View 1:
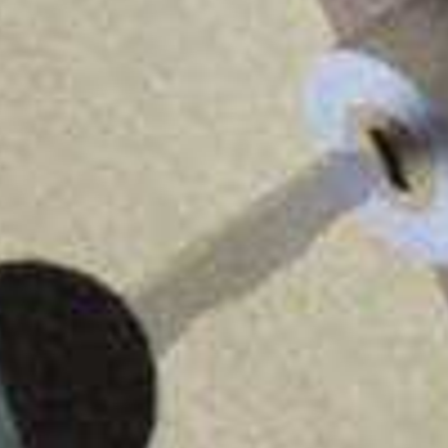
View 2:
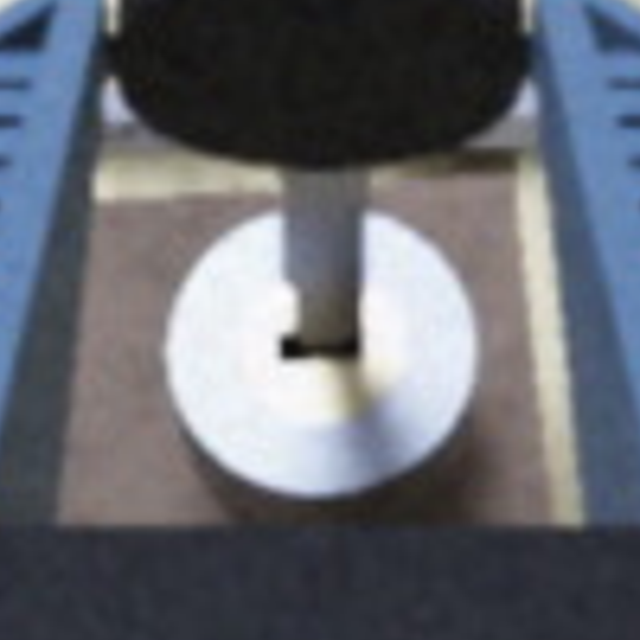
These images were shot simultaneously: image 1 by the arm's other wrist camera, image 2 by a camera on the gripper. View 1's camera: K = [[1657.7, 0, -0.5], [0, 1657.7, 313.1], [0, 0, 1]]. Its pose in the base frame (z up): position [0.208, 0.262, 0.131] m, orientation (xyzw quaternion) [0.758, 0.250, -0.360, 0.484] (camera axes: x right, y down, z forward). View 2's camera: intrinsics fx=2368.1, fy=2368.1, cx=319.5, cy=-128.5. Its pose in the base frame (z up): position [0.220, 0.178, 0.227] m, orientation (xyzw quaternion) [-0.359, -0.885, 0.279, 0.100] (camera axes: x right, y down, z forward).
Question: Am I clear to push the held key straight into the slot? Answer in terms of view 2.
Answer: Not yet. Roll the held key 3 degrees counterclockwise, as seen from its back end. Shift the held key 0.8 mm to the near side. Then push it straight in.
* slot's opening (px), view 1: (389, 159)
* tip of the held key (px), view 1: (376, 165)
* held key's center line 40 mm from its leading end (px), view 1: (59, 383)
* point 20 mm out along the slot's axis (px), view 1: (238, 269)
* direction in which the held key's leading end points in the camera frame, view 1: [0.80, -0.53, 0.28]
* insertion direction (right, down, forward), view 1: [0.79, -0.55, 0.27]
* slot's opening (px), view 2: (321, 345)
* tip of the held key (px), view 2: (319, 330)
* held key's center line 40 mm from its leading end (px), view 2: (319, 82)
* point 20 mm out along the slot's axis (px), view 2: (315, 236)
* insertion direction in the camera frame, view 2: [0.02, 0.57, 0.82]
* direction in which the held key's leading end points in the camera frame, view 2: [0.00, 0.57, 0.82]
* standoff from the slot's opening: 1.1 mm
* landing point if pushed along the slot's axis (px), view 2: (320, 335)
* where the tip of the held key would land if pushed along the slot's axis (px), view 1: (384, 159)
